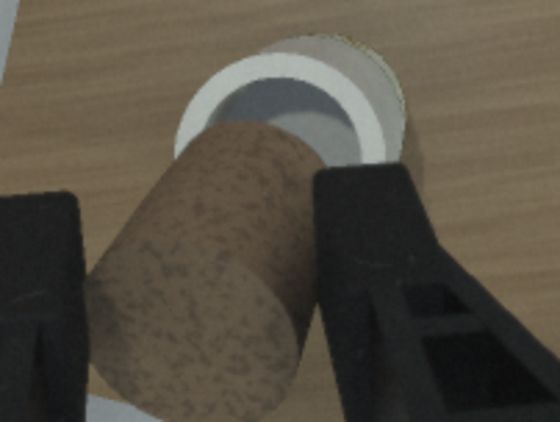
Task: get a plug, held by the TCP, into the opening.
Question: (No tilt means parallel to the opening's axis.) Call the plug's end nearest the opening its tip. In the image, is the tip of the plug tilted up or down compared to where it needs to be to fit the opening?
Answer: up
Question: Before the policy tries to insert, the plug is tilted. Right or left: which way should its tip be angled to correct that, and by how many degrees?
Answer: Left, 9 degrees
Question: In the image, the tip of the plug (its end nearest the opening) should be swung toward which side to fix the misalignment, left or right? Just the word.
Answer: left
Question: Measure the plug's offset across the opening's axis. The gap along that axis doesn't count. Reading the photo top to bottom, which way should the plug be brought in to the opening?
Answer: Toward the top
